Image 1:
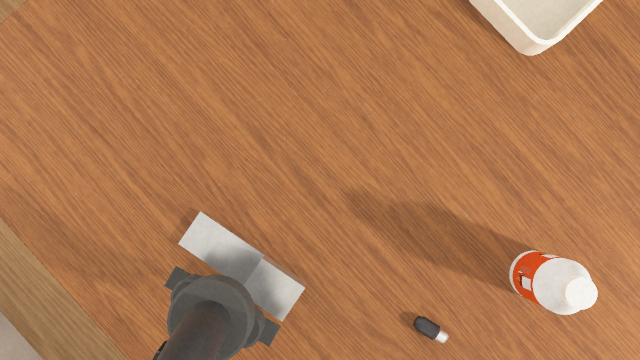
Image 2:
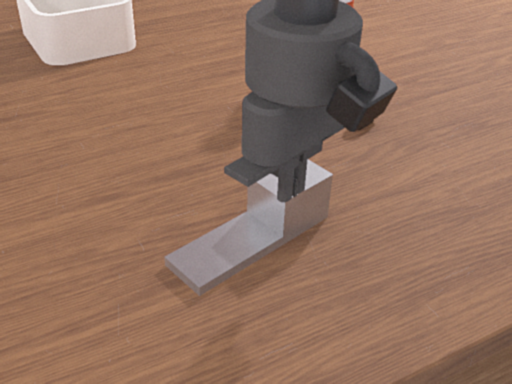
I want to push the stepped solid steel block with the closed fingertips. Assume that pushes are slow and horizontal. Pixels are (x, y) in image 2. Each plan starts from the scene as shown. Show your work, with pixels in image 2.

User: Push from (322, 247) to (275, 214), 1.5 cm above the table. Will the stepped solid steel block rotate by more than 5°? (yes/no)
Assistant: Center of mass: (274, 209)
The line of the push goes through the center of mass.
That leaves almost no lever to turn it.
Answer: no

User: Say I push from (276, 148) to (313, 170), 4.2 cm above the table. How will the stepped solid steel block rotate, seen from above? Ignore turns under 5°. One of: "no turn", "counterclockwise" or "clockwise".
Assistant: Center of mass: (274, 209)
Looking along the push, its line passes 4.2 cm left of the center of mass.
Pushing on the left turns it clockwise.
Answer: clockwise

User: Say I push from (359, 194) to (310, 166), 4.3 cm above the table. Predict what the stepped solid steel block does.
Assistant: Center of mass: (274, 209)
Looking along the push, its line passes 4.5 cm right of the center of mass.
Pushing on the right turns it counterclockwise.
Answer: It slides, and turns counterclockwise by about 20° (seen from above).
